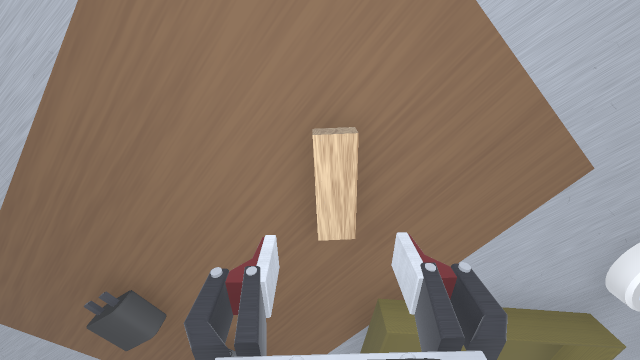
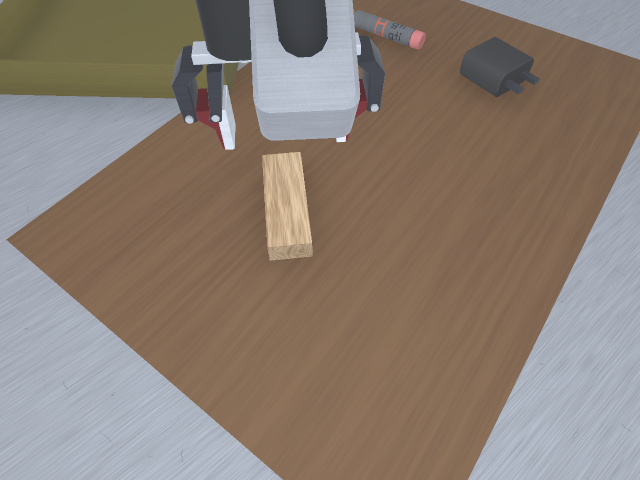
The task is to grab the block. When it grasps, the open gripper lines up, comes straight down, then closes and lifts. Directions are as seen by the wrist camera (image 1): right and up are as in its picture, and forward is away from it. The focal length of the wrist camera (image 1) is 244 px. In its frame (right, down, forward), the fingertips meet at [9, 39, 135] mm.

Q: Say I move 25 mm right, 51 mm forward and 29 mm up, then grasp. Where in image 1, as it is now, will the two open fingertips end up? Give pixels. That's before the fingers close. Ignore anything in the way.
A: [322, 194] and [405, 192]

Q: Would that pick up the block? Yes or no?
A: No

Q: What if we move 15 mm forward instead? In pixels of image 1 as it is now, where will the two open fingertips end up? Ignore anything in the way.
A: [282, 244] and [386, 242]

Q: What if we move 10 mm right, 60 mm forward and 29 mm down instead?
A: [303, 266] and [382, 264]

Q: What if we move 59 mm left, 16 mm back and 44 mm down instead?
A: [150, 353] and [282, 349]

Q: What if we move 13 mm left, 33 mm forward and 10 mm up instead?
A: [268, 223] and [360, 221]
